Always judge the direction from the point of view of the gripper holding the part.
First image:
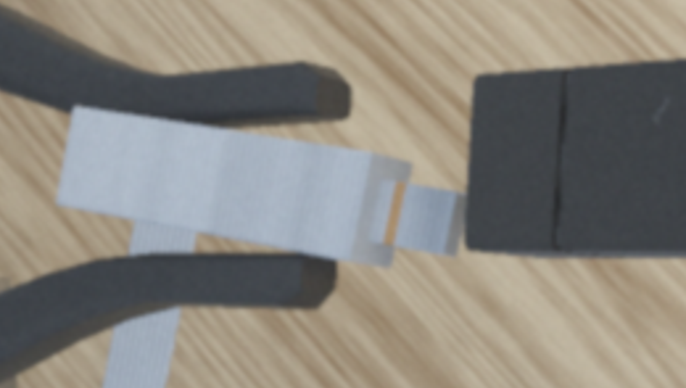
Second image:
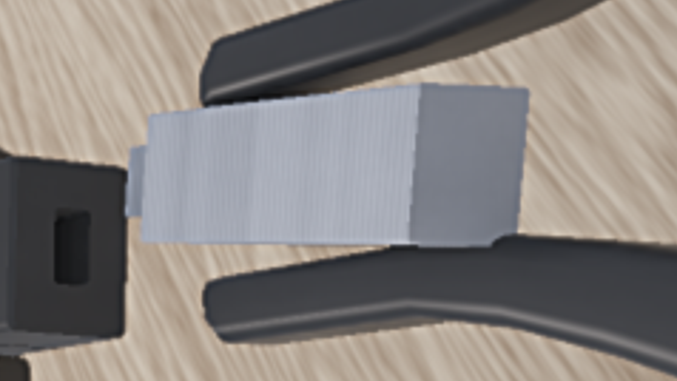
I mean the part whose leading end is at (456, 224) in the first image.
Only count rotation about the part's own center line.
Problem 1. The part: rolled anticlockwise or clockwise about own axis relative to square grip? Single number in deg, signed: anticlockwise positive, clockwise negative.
-1
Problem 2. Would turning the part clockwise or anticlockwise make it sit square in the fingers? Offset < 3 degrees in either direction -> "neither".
neither
